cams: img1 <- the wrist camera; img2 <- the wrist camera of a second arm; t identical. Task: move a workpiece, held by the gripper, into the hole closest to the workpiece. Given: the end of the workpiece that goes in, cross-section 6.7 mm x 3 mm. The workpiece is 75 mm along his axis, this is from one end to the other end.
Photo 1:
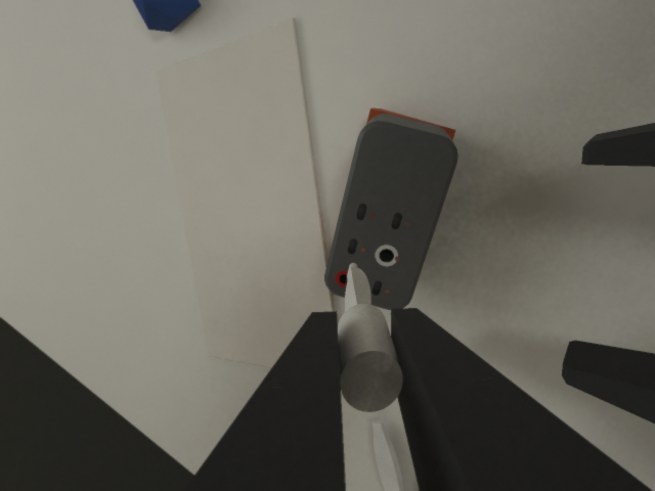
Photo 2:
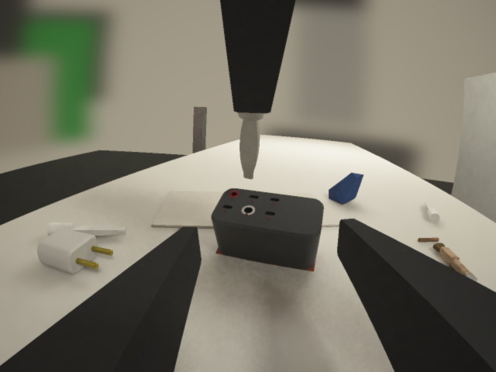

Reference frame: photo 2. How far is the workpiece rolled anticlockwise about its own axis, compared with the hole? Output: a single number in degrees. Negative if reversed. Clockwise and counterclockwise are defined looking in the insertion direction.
1
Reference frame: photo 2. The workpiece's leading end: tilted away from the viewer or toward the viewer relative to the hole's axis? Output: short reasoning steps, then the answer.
Leading end at (248, 177)
30 mm back along its center line: (249, 142)
If it were straight, that would be at (244, 137)
The difference has a component of 4.2 px toward the viewer
At about 0.79 px/mm, that's 4.2 / 0.79 = 5.3 mm
Its tail end leans asin(5.3 / 30) = 10° that way, so its leading end points away from the viewer
Final answer: Away
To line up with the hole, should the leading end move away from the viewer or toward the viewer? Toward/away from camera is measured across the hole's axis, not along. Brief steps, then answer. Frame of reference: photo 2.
Photo 2: leading end at (248, 177), hole at (253, 196)
Photo 1: leading end at (352, 271), hole at (352, 246)
Let g be the gap along the axis, d the offset away from photo 2's camera, and s the offset to the right in photo 2
s ≈ -2.7 mm
In photo 2 it looks 13.2 mm out along the axis: 0.76 g + 0.65 d + 0.01 s = 13.2
In photo 1 it looks 2.8 mm across the axis (right is positive): -0.92 d - 0.38 s = 2.8
Solving: g = 19.1 mm, d = -1.9 mm
Final answer: Away
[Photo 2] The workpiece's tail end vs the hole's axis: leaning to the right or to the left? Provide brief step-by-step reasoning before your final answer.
Leading end at (248, 177)
30 mm back along its center line: (249, 142)
If it were straight, that would be at (244, 137)
The difference has a component of 4.5 px to the right
At about 1.69 px/mm, that's 4.5 / 1.69 = 2.7 mm
Its tail end leans asin(2.7 / 30) = 5° that way, so its leading end points to the left
Final answer: Right
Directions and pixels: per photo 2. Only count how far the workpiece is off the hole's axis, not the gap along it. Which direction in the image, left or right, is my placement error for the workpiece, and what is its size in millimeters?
Left, 2.7 mm
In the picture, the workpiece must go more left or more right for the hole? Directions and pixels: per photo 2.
More right
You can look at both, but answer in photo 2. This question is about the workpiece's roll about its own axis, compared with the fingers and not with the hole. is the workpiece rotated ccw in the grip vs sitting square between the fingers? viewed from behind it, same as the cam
no
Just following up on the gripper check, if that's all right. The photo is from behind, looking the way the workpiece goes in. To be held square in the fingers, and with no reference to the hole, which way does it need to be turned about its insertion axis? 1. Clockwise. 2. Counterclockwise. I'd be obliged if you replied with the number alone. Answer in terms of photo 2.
2
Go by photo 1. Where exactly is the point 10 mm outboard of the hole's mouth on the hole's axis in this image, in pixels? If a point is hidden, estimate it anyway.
(349, 255)
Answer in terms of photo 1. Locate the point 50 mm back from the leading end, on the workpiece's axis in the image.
(362, 330)
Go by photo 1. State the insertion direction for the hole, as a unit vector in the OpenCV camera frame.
[0.17, -0.35, 0.92]
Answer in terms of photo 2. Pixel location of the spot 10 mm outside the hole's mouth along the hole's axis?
(253, 185)
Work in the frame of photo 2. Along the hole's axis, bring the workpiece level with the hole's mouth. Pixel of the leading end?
(250, 198)
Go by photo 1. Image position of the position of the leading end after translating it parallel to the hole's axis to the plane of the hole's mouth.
(357, 252)
